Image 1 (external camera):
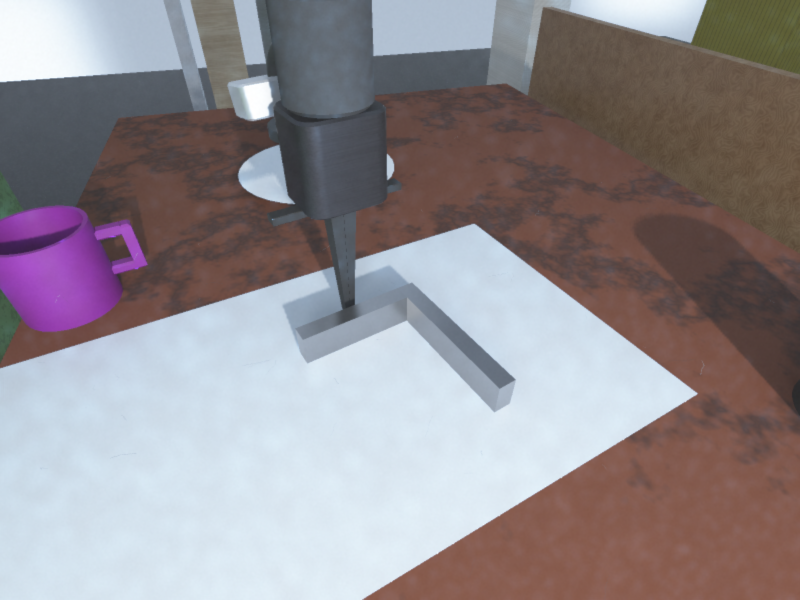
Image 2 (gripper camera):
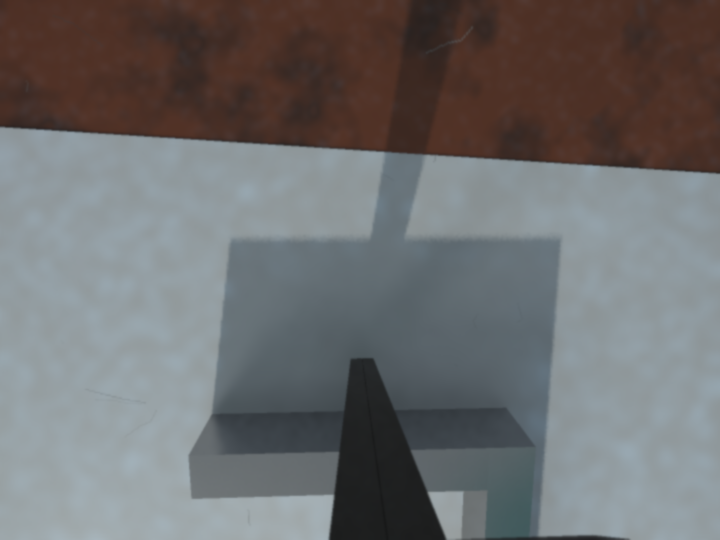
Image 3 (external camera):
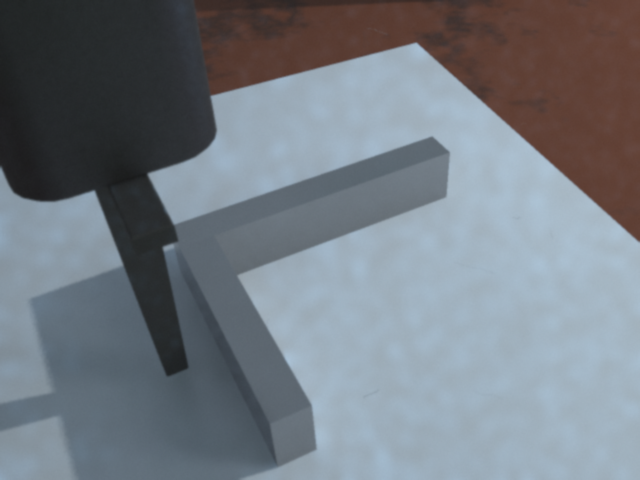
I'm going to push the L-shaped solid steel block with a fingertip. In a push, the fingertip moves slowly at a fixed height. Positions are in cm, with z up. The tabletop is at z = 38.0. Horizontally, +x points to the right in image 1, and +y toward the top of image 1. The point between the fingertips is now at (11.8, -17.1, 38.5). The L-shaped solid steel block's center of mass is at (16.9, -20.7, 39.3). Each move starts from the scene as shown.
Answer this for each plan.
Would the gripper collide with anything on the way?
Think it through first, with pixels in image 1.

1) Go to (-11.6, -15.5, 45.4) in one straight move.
Path of the gripper's tip: (348, 310) to (51, 233)
Height above the table: 0.5 cm to 7.4 cm
After 21.4 cm, a finger hits the mug at (78, 231).
Answer: Yes.

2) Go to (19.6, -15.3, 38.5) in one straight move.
Path of the gripper's tip: (348, 310) to (437, 297)
Height above the table: 0.5 cm to 0.5 cm
After 4.2 cm, a finger hits the L-shaped solid steel block at (403, 286).
Answer: Yes.

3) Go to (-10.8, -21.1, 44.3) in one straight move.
Path of the gripper's tip: (348, 310) to (23, 286)
Height above the table: 0.5 cm to 6.3 cm
Nothing is in the way.
Answer: No.

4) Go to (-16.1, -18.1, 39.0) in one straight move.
Path of the gripper's tip: (348, 310) to (17, 313)
Height above the table: 0.5 cm to 1.0 cm
After 21.0 cm, a finger hits the mug at (51, 246).
Answer: Yes.
